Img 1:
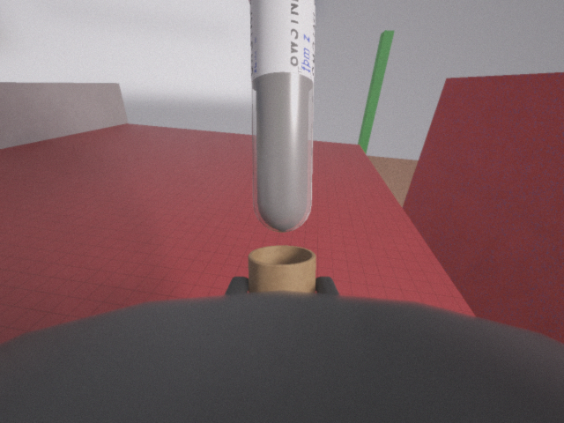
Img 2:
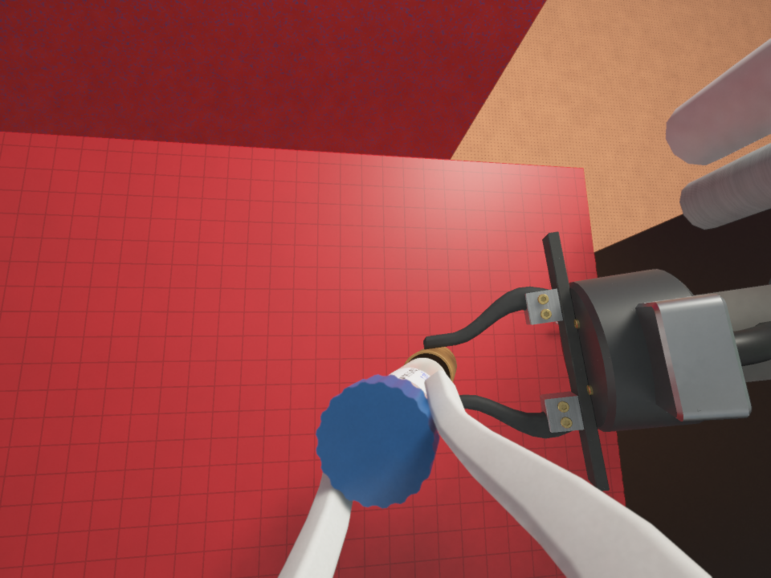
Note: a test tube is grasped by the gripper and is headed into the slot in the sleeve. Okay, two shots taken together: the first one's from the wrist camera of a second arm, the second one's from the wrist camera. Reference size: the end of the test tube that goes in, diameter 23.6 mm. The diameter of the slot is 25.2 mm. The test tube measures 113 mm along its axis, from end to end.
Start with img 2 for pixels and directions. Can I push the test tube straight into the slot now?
Yes. It's lined up and straight, so slide it straight in.
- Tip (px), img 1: (282, 231)
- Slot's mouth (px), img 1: (282, 254)
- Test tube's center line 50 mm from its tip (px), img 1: (282, 103)
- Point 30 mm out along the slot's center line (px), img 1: (282, 181)
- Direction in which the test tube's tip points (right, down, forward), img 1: [0.00, 0.99, 0.12]
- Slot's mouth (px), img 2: (426, 376)
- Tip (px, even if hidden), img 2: (425, 379)
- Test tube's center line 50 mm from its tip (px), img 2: (411, 396)
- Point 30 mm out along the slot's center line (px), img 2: (419, 385)
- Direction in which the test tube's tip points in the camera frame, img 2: [0.21, 0.08, 0.97]
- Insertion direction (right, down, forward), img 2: [0.21, 0.08, 0.97]
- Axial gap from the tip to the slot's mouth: 10 mm
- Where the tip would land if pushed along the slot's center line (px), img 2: (427, 376)
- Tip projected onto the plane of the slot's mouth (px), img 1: (282, 254)
